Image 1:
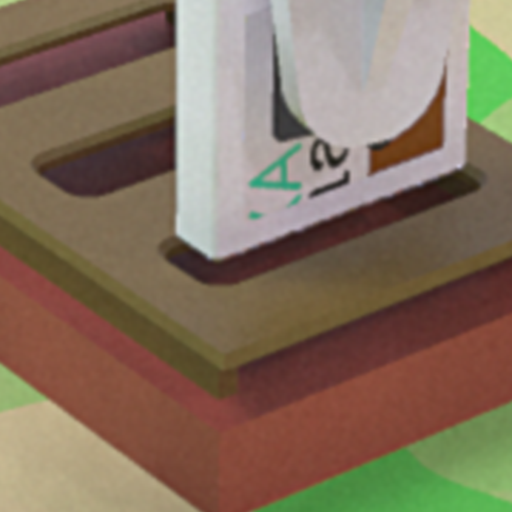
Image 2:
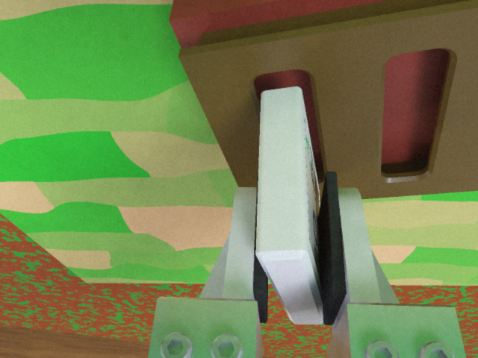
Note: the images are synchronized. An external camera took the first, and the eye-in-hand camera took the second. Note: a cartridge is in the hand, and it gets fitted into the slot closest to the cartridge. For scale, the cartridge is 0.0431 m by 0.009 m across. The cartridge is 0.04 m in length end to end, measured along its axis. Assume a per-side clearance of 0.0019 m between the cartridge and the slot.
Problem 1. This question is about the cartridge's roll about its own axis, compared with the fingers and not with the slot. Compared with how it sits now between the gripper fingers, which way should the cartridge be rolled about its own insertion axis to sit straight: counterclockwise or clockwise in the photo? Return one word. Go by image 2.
clockwise

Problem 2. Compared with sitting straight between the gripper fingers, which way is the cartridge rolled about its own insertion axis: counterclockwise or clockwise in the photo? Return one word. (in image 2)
counterclockwise

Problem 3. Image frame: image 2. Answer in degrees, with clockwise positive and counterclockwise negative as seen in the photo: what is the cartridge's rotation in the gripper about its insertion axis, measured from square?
-9.8°
